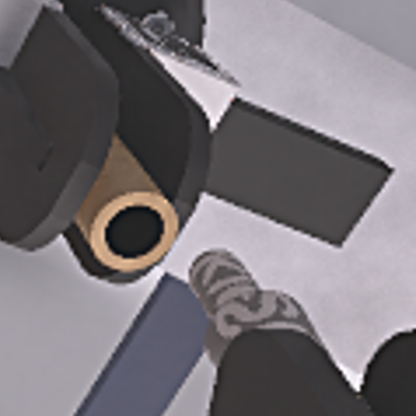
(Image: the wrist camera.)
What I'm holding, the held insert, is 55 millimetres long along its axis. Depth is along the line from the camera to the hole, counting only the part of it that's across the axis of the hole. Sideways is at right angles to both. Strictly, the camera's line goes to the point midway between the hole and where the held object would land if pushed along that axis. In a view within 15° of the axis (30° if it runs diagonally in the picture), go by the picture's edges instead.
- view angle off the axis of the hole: 31.4°
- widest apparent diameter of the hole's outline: 60 px
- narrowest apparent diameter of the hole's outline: 50 px
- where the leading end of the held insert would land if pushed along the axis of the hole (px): [190, 241]
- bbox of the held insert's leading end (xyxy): [191, 249, 229, 282]
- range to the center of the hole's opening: 13.8 cm

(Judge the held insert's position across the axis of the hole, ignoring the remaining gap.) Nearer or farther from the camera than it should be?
farther
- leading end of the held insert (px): [210, 266]

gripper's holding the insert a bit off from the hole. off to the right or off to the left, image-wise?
to the right
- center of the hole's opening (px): [134, 232]
